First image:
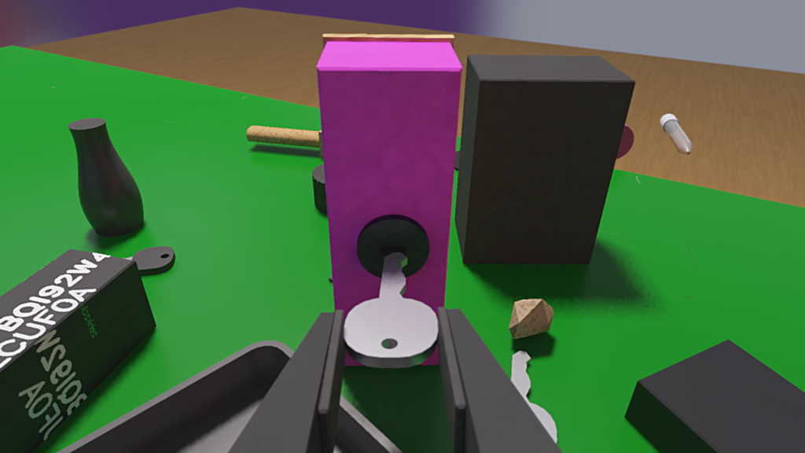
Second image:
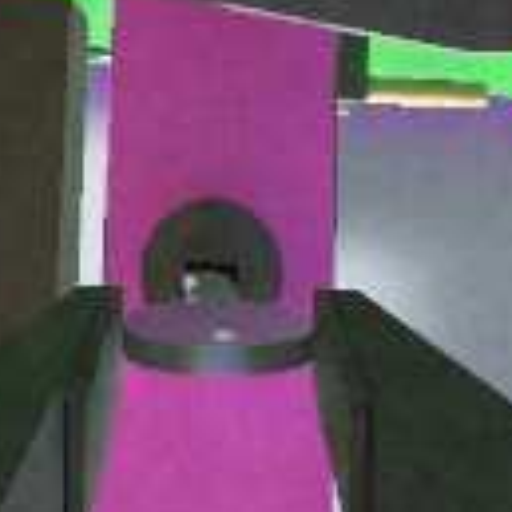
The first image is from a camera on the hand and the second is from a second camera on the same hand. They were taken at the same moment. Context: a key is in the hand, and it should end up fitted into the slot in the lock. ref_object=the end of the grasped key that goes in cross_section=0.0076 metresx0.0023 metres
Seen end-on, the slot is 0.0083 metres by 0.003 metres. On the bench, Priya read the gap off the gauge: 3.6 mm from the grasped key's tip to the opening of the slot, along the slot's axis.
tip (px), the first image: (397, 255)
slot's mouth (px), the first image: (393, 250)
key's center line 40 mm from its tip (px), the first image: (390, 341)
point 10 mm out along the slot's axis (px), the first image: (393, 269)
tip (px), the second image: (203, 278)
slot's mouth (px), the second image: (211, 272)
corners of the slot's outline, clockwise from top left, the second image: (186, 261), (237, 263), (237, 282), (185, 281)
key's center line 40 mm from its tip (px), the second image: (220, 343)
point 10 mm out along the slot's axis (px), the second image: (211, 279)
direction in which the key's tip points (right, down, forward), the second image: [-0.04, 0.06, 1.00]
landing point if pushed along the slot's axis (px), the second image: (203, 276)
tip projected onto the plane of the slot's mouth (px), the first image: (397, 249)
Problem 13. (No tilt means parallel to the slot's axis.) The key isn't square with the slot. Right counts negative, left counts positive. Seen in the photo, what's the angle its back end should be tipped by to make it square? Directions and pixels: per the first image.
-4°
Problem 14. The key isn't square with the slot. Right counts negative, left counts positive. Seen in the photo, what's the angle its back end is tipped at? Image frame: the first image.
4°
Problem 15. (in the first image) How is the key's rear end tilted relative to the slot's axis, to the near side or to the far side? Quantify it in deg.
near side, 4°
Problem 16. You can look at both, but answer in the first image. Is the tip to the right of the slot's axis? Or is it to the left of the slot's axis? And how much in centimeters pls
right, 0.13 cm
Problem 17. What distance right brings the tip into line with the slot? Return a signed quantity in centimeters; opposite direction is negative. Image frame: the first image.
-0.13
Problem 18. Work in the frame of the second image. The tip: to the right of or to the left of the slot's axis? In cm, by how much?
left, 0.13 cm
